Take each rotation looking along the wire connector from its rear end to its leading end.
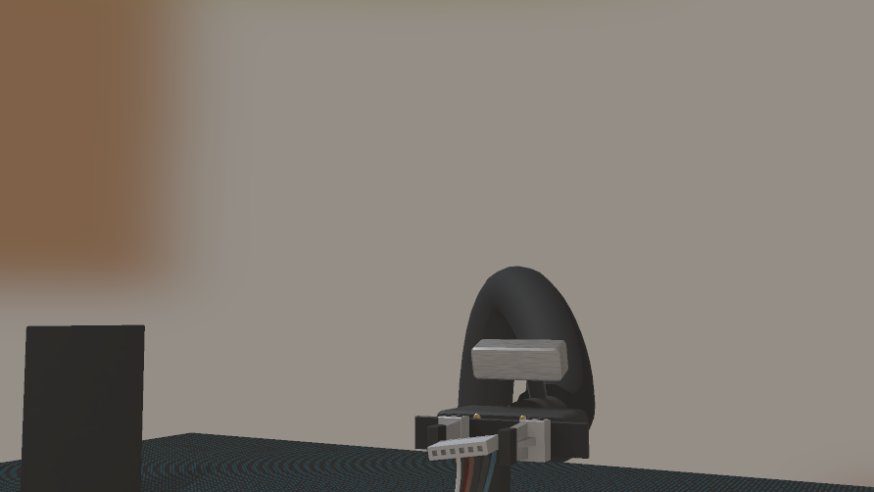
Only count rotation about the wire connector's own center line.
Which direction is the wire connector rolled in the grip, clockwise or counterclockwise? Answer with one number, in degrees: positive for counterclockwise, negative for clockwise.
-8
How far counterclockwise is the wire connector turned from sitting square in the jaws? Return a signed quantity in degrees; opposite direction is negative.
-8
